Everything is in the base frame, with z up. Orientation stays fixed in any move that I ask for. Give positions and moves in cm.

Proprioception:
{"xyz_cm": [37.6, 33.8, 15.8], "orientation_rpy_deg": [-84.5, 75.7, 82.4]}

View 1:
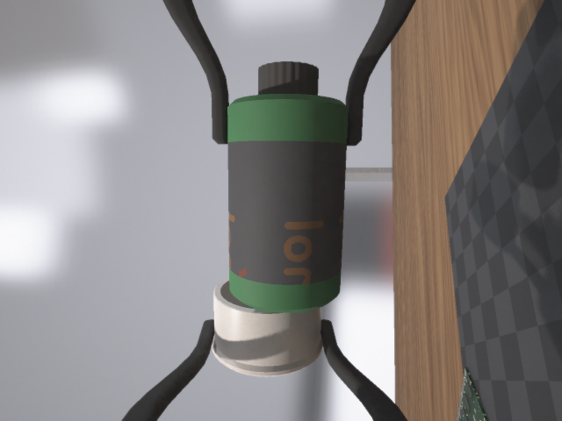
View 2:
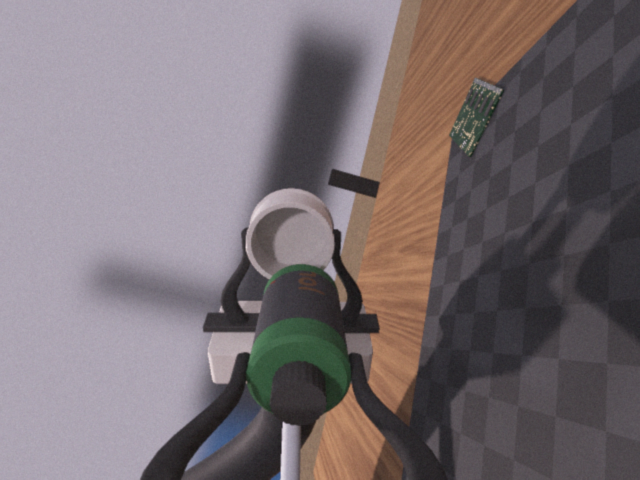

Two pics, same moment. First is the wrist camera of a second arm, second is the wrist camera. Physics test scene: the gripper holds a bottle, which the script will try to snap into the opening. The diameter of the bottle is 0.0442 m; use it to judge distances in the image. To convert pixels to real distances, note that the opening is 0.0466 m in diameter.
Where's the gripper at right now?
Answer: [37.6, 33.8, 15.8]
